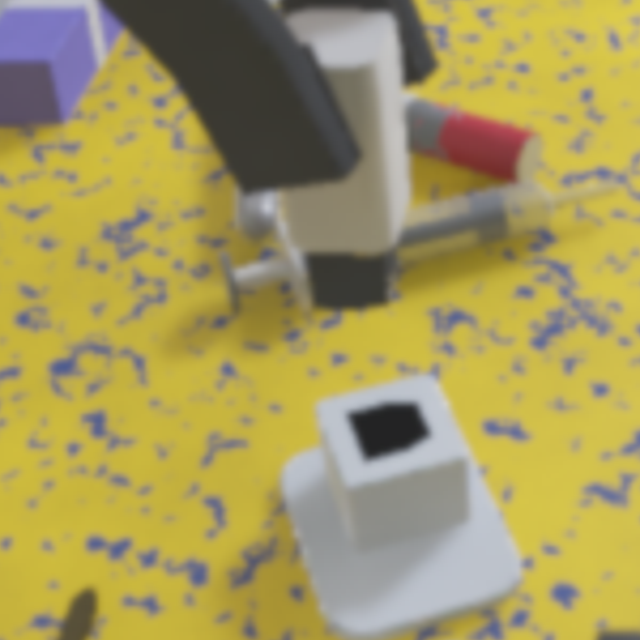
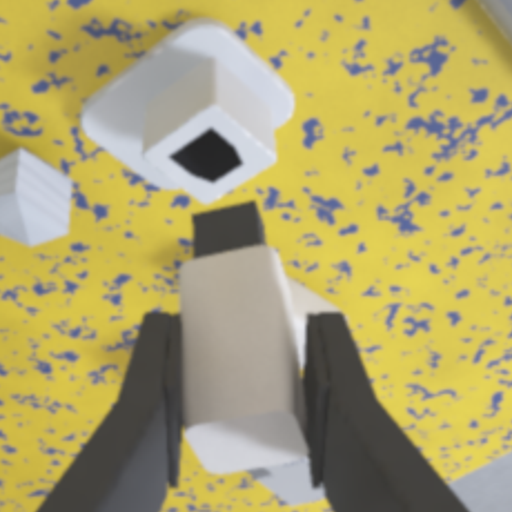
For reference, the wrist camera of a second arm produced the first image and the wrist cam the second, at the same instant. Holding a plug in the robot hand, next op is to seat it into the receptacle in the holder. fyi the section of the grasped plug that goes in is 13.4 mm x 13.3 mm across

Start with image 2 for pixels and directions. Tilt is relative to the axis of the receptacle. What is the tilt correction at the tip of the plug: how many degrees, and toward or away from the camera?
2° toward the camera
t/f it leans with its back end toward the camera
true
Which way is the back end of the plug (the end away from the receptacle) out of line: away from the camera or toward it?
Toward it
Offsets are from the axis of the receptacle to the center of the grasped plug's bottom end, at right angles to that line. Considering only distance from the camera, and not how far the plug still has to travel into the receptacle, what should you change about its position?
Move it farther from the camera
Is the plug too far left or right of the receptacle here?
right
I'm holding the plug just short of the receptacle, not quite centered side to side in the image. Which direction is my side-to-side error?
Rightward.
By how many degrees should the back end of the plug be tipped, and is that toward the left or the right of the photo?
2°, toward the left.
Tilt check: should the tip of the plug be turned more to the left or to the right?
right
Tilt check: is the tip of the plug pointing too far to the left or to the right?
left
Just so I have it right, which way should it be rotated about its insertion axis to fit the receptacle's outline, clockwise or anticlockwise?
Anticlockwise
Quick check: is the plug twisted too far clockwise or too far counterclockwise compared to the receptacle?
clockwise
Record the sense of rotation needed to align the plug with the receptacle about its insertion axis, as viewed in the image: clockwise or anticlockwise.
anticlockwise
